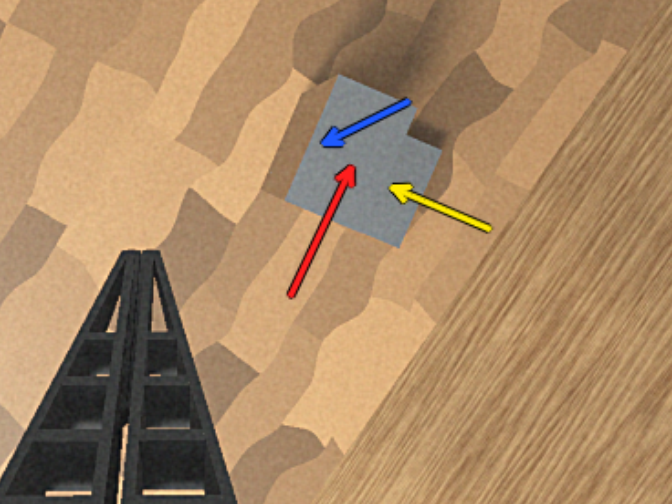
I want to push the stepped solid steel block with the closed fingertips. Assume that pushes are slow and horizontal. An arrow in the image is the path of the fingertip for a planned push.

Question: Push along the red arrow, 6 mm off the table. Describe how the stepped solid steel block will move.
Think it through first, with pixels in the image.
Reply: The push goes from (290, 295) to (351, 168).
In the image, it goes mostly up.
The center of mass is at (336, 159). Projected to the push's height, it's at (322, 158).
The push's line passes right of the center of mass.
Pushing up, right of the center of mass, turns it counterclockwise.
Answer: It slides, and turns counterclockwise by about 35° (seen from above).
